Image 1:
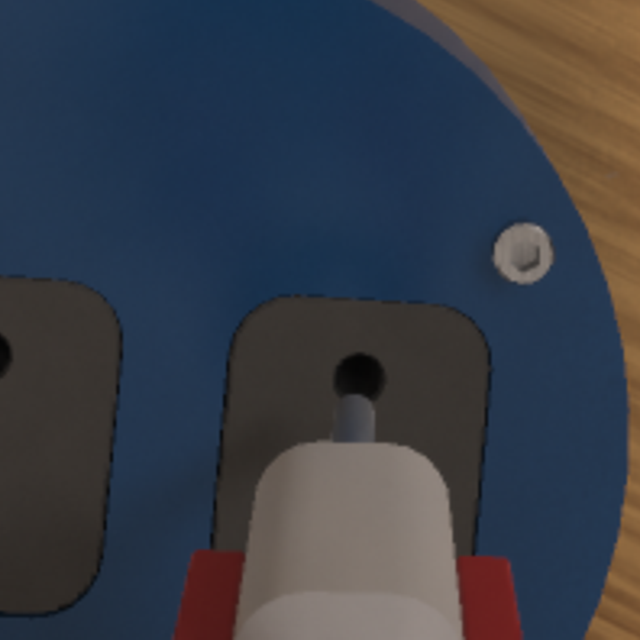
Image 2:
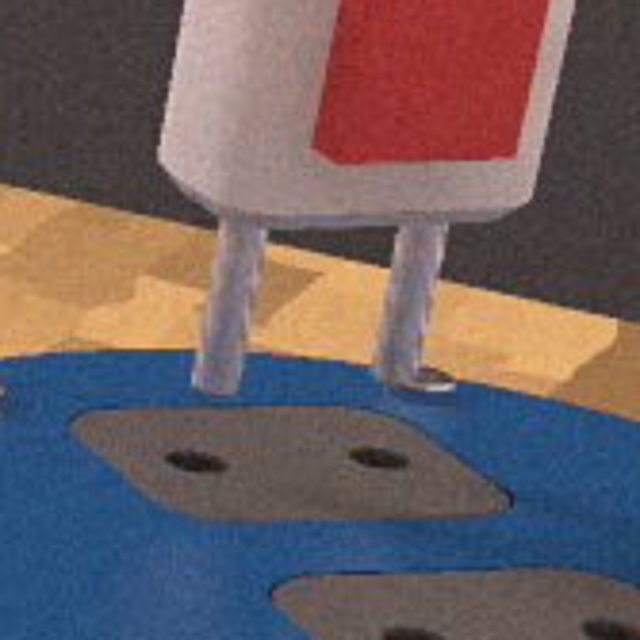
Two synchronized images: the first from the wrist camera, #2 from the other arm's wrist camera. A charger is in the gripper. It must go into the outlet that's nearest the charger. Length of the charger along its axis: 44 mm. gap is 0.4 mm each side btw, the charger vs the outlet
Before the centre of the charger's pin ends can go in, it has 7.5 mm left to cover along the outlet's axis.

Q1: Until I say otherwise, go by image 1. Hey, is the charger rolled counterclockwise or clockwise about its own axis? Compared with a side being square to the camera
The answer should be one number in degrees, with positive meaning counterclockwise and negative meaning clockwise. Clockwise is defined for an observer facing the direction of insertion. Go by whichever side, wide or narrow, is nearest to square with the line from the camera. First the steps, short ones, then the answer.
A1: Across its leading end, its midline runs from [331, 504] to [371, 505]
Square to the camera, that would run from [331, 504] to [371, 505]
So it's rolled about 0°
=> 0

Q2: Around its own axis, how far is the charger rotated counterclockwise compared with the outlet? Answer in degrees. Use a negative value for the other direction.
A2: 4

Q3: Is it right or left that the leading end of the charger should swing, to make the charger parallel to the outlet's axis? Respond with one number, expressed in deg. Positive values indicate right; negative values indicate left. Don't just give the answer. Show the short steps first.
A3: Leading end at [351, 504]
20 mm back along its center line: [348, 629]
If it were straight, that would be at [362, 633]
The difference has a component of 13.5 px left
At about 11.15 px/mm, that's 13.5 / 11.15 = 1.2 mm
Its tail end leans asin(1.2 / 20) = 3° that way, so its leading end points right
=> -3
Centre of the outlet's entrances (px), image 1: [351, 465]
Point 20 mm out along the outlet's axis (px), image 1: [361, 580]
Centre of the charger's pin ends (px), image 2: [303, 384]
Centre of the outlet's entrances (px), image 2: [288, 460]
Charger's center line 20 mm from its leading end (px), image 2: [344, 178]
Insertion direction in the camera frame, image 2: [-0.11, 0.93, 0.36]
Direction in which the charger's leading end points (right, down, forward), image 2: [-0.12, 0.90, 0.42]
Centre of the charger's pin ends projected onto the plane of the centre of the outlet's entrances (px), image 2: [290, 461]
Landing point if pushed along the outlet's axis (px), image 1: [348, 465]

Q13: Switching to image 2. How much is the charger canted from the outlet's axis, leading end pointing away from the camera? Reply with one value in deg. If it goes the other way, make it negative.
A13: 4

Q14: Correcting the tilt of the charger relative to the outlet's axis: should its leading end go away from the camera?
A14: No
